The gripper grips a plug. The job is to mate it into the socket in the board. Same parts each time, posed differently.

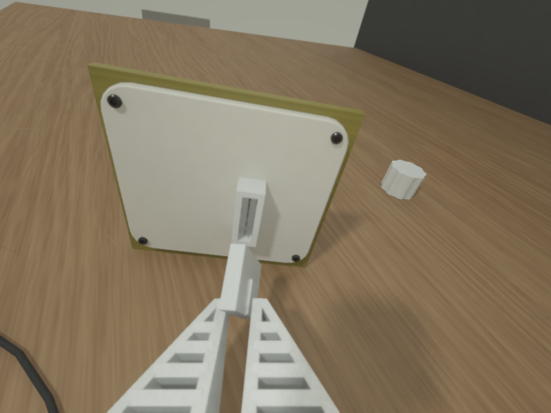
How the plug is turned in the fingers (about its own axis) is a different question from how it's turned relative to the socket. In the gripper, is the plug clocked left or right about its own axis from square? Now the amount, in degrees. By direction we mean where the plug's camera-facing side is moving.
Left, 10°
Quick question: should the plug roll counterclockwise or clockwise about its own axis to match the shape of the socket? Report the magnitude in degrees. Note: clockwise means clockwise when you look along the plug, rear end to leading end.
Clockwise, 19°
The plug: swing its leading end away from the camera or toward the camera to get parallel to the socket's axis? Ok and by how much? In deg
Away, 24°
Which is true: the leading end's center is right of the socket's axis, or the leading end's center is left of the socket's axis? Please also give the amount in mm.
Right, 2 mm
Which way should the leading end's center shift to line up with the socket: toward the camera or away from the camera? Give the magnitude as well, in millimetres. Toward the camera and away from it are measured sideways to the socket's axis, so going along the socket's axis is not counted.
Toward, 2 mm
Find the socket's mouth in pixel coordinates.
(246, 221)
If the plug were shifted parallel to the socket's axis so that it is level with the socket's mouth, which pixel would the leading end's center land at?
(250, 225)
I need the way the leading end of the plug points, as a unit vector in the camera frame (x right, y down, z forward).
[0.10, -0.88, 0.46]

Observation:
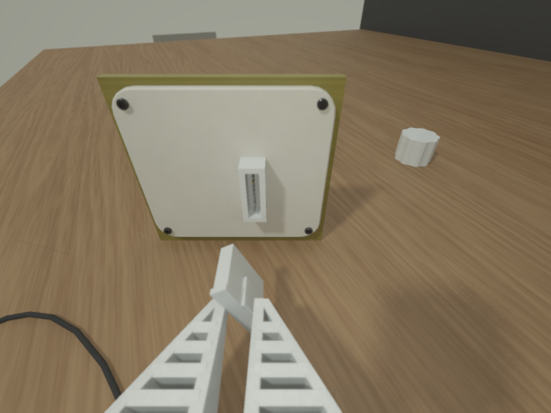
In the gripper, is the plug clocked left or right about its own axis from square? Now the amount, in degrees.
Left, 26°
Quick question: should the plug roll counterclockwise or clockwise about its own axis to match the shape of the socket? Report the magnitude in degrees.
Clockwise, 26°
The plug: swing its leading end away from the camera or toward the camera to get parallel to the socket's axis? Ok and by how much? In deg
Toward, 4°
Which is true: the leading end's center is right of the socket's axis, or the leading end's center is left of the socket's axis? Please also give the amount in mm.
Left, 1 mm
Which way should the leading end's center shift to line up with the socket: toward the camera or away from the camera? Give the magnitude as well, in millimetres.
Toward, 12 mm
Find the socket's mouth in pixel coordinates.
(253, 197)
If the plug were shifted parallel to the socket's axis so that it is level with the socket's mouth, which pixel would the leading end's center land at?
(249, 217)
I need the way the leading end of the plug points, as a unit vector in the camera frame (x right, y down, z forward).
[-0.03, -0.58, 0.81]
